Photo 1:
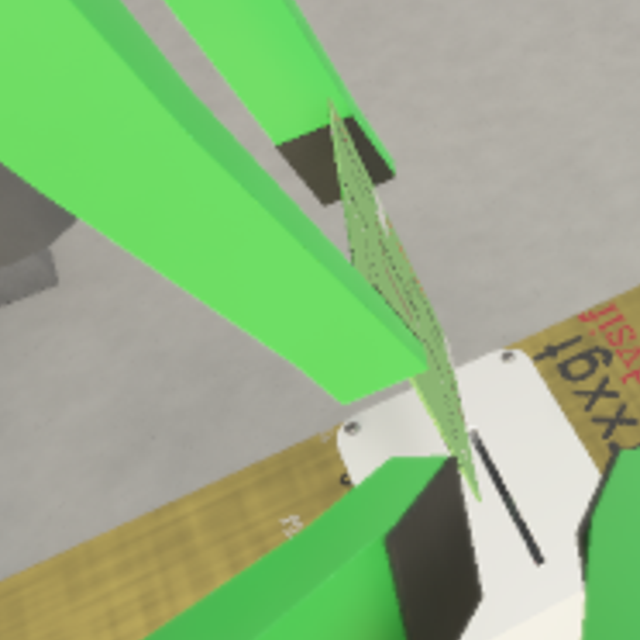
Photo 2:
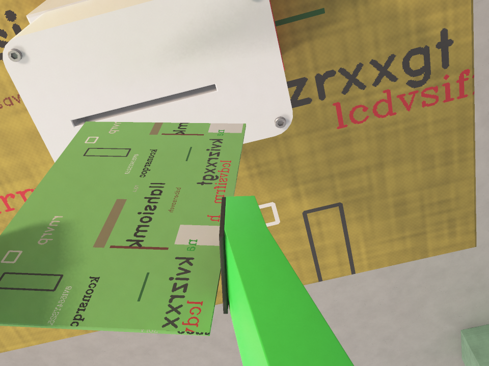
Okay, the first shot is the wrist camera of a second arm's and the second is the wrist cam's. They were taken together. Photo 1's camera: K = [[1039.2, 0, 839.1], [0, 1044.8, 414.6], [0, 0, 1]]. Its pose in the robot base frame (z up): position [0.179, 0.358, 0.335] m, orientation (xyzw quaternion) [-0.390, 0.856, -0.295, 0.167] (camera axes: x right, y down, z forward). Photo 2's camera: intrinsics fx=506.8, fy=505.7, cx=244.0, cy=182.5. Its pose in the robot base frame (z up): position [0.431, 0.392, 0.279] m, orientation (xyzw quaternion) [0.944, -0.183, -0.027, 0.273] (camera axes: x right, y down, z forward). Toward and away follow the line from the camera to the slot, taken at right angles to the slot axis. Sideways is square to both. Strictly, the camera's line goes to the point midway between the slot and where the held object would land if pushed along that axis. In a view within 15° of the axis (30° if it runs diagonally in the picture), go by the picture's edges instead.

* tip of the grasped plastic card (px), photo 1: (462, 418)
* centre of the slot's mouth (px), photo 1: (503, 492)
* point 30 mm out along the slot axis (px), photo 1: (468, 424)
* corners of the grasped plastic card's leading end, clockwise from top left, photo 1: (446, 346), (449, 345), (481, 497), (477, 498)
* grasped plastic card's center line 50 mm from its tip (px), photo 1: (401, 299)
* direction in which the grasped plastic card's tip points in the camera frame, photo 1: [-0.02, 0.54, 0.84]
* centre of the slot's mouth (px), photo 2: (143, 105)
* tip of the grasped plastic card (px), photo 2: (165, 123)
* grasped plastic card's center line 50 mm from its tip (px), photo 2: (122, 214)
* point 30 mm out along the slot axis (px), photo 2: (132, 142)
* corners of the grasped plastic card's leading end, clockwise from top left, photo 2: (90, 121), (241, 123), (241, 125), (90, 123)
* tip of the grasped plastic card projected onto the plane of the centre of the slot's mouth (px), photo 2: (170, 97)
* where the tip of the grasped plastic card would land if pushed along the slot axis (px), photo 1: (489, 468)

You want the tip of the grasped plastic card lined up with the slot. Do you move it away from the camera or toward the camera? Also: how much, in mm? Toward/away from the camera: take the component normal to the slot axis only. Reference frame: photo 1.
toward, 10.4 mm

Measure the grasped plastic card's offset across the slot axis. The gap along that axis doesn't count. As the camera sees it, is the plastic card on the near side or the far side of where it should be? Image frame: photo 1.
the far side

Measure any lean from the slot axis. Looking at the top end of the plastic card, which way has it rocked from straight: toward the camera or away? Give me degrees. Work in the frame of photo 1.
Toward the camera, 8°

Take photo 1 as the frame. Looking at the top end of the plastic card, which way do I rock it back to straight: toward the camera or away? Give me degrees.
Away from the camera, 8°

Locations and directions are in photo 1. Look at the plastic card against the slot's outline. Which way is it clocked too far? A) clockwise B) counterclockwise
A

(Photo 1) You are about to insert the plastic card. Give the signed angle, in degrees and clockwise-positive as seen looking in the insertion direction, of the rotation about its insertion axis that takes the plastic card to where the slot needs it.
-12°

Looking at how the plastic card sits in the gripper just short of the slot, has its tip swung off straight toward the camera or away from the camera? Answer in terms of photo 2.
Its tip has swung 4° toward the camera.

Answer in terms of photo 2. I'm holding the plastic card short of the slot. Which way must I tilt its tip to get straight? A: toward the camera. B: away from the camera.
B
